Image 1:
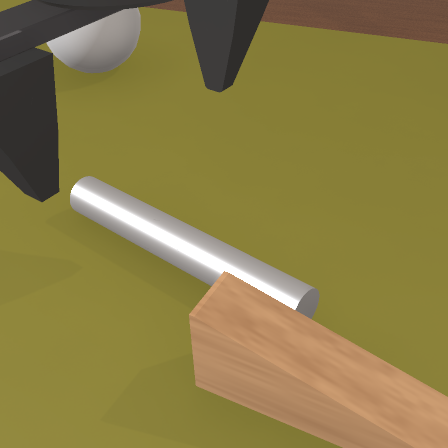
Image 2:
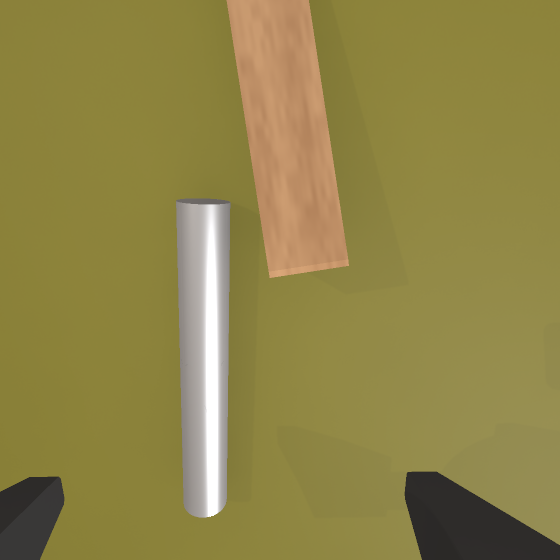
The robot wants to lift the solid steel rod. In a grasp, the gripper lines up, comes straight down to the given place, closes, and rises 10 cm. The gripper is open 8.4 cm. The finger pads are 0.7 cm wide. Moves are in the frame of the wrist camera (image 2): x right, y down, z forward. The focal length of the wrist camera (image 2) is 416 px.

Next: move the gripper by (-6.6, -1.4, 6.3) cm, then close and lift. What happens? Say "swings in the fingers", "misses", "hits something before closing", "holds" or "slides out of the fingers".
hits something before closing
